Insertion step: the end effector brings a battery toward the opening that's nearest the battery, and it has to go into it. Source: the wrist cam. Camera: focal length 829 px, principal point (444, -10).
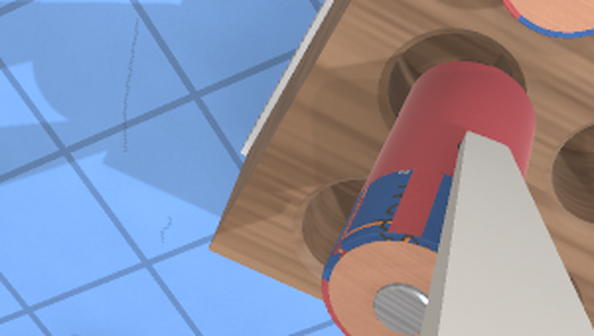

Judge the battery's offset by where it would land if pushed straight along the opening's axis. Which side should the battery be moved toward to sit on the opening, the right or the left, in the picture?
left

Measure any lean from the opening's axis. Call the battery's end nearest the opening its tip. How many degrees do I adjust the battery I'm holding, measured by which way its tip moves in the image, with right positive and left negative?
-12.3°

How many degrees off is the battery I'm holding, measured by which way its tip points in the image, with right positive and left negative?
12.3°

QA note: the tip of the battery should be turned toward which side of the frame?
Left

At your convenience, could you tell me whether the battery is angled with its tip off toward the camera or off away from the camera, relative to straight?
Toward

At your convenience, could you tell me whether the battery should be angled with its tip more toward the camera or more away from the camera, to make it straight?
Away

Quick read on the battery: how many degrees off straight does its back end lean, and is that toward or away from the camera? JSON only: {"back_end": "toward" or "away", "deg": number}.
{"back_end": "away", "deg": 3.0}

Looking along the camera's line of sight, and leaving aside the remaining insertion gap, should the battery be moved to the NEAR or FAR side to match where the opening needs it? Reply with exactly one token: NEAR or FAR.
NEAR

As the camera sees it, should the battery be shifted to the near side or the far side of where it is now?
the near side

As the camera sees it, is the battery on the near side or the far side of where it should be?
the far side
